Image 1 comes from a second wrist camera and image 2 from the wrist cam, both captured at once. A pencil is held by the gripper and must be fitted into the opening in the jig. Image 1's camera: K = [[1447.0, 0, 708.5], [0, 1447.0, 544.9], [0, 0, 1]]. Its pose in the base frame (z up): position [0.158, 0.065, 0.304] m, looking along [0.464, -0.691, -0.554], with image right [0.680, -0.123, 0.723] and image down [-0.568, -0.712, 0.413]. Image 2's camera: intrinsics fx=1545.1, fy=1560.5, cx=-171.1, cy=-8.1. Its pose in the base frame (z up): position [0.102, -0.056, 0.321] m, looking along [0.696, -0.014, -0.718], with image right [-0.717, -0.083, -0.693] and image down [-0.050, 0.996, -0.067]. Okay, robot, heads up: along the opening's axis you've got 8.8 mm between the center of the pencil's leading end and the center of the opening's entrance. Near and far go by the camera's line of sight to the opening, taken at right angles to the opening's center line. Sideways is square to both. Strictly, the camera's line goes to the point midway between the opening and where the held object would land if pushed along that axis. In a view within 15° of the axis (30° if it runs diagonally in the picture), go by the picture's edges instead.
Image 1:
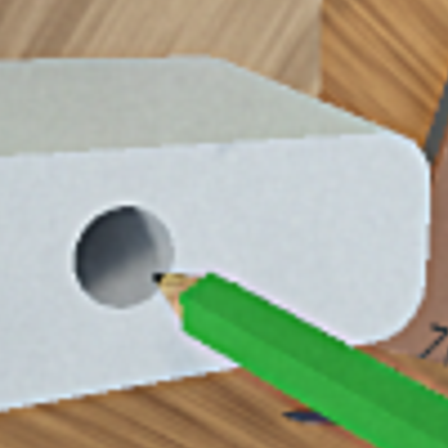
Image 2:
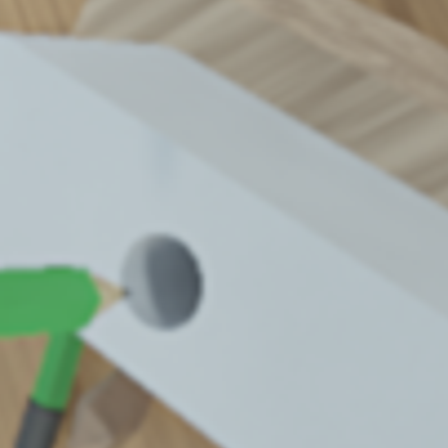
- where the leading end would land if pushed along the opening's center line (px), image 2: [163, 288]
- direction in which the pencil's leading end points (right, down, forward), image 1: [-0.75, -0.41, 0.52]
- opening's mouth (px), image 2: [161, 281]
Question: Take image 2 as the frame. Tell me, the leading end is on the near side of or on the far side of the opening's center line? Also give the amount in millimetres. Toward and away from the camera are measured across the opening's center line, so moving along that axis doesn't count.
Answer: 0 mm
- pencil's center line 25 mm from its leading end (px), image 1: [280, 347]
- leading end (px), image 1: [156, 276]
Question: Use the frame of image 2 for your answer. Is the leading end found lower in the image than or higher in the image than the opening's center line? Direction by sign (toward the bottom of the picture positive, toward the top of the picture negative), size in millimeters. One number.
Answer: +1
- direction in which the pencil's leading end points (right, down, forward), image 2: [0.71, 0.09, 0.69]
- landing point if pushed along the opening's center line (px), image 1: [119, 254]
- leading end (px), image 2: [127, 292]
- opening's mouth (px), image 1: [125, 258]
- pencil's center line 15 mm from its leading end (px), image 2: [56, 298]
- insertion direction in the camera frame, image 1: [-0.72, -0.41, 0.55]
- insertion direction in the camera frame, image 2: [0.69, 0.07, 0.72]
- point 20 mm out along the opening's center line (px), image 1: [211, 310]
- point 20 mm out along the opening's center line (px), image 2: [75, 292]
